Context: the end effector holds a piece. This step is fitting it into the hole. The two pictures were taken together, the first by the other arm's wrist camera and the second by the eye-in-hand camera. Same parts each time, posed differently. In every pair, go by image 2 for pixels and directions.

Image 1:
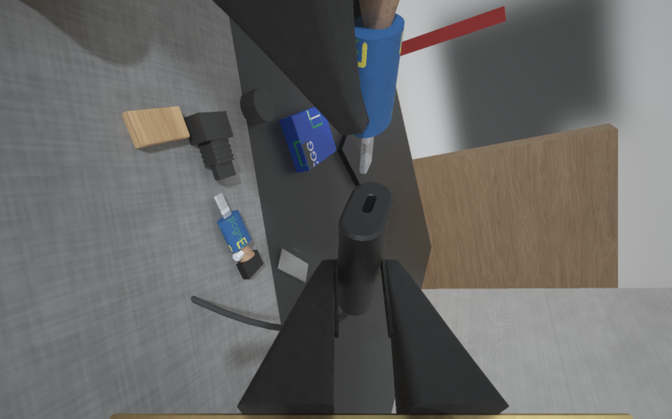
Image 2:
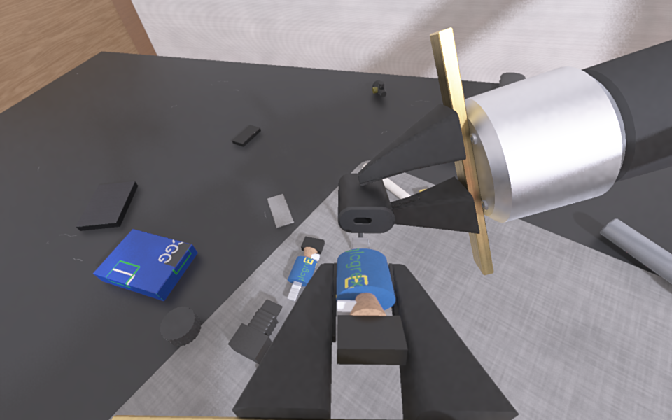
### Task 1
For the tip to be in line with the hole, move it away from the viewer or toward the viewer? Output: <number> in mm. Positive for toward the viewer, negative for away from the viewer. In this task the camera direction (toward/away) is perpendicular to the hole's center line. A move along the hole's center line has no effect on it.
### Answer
+2.2

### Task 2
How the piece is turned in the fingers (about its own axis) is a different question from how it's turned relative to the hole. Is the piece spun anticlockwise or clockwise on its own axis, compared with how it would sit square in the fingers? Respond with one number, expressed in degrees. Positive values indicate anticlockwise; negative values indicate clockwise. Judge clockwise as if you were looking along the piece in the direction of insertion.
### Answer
0

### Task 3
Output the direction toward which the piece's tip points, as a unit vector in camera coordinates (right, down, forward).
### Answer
[0.01, -0.43, 0.90]

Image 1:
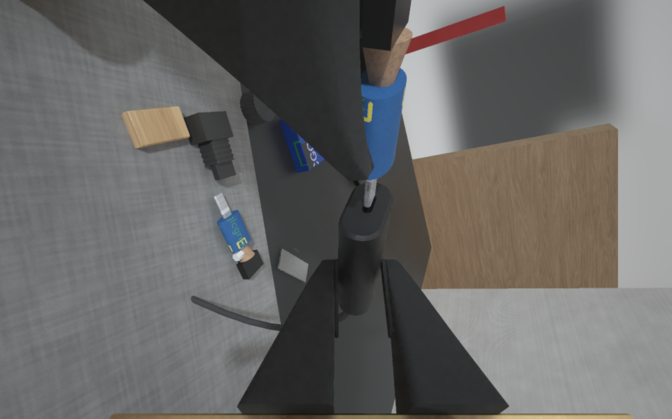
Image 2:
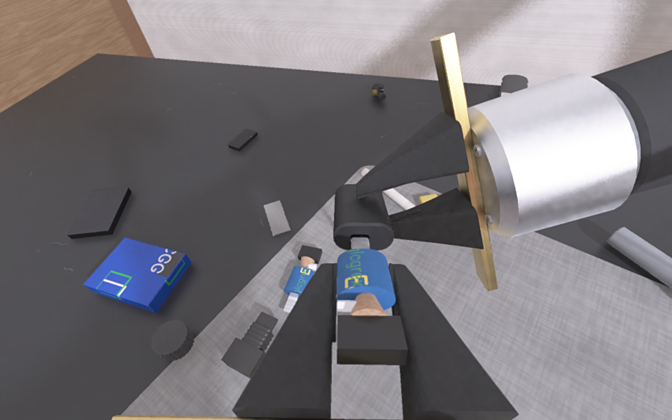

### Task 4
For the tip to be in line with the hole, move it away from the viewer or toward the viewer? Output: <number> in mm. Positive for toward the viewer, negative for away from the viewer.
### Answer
0.0

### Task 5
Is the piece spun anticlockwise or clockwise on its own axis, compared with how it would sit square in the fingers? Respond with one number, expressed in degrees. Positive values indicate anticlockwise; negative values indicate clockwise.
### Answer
0

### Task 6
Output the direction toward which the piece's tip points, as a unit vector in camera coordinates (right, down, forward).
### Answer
[0.01, -0.43, 0.90]

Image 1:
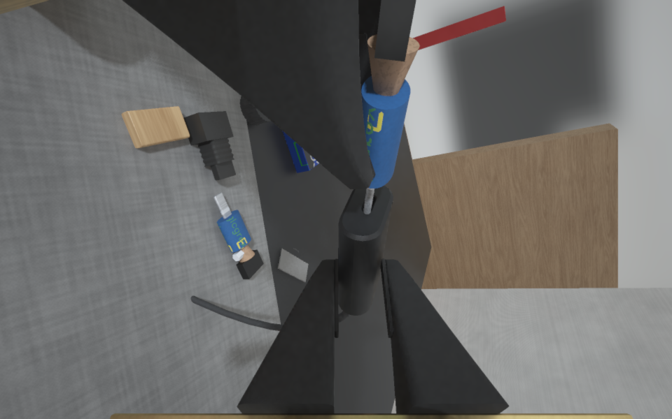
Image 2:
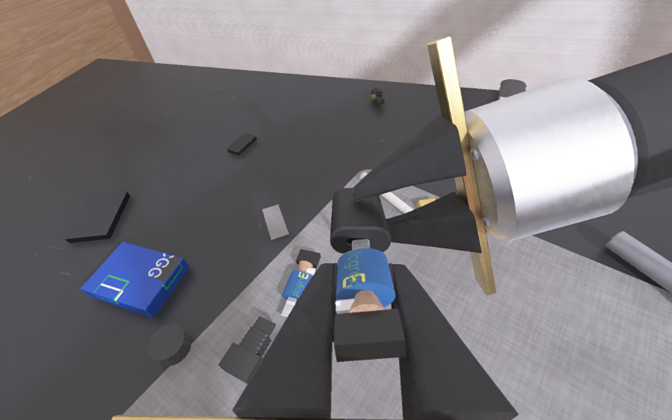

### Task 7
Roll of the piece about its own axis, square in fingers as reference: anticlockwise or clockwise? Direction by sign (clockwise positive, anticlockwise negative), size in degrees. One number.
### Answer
-8

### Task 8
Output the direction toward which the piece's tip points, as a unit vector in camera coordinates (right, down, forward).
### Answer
[0.03, -0.38, 0.92]
